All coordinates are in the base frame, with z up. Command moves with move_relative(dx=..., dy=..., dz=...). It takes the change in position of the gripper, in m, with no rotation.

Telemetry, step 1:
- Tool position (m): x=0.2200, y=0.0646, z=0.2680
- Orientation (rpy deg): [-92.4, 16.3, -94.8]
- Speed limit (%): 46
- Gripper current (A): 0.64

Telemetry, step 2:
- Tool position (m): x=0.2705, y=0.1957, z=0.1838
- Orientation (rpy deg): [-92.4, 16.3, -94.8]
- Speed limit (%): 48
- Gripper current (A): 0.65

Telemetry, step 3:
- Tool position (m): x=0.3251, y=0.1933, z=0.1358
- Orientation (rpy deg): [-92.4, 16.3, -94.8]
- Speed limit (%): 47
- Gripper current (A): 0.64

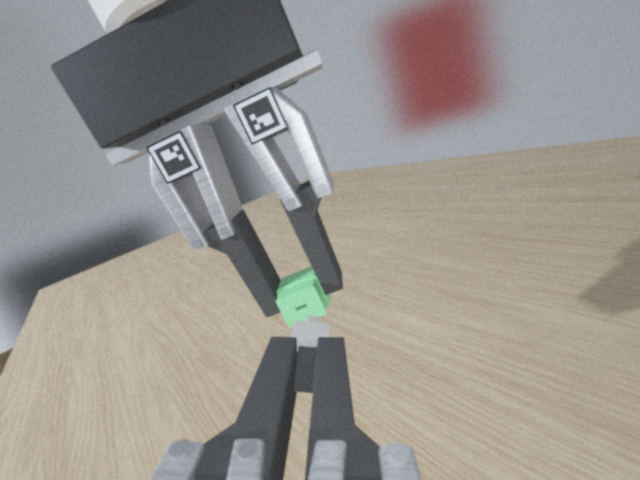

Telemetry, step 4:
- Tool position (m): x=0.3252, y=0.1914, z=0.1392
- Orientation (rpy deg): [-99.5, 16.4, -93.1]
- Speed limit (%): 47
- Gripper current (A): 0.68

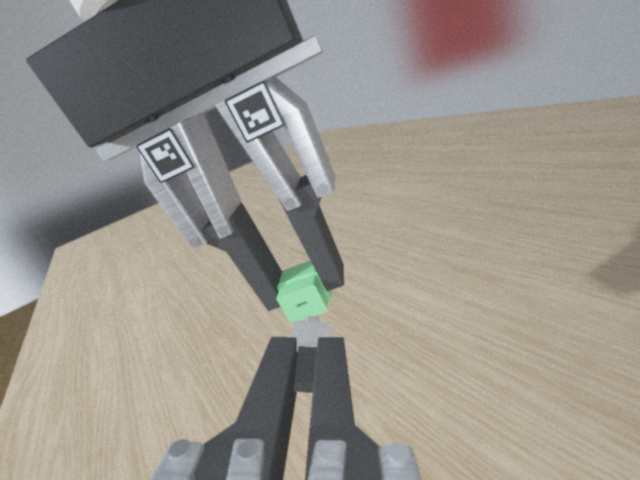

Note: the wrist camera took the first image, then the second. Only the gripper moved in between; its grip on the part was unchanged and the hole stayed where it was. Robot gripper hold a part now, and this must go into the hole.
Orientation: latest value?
[-99.5, 16.4, -93.1]
